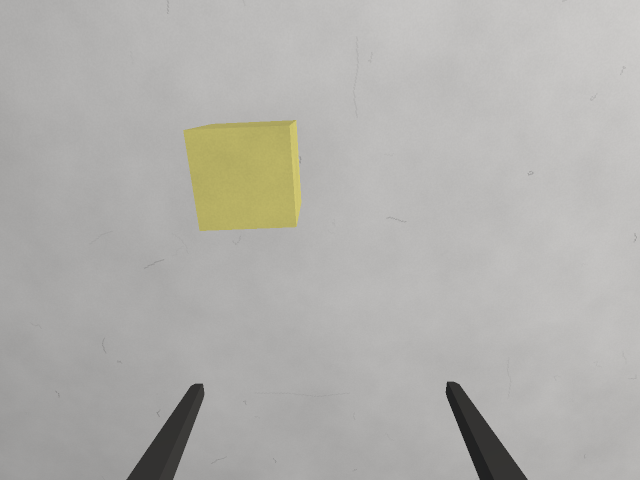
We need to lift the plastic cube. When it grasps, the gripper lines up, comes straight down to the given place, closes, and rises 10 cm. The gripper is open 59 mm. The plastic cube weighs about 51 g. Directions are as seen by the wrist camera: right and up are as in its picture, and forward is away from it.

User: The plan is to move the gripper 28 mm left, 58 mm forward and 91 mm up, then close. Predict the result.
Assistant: The fingers miss it, and close on air.

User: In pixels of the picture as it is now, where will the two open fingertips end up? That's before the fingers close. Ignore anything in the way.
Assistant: [178, 102] and [326, 101]

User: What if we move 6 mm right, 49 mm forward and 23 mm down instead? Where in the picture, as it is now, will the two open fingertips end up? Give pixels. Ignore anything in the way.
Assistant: [260, 397] and [417, 396]
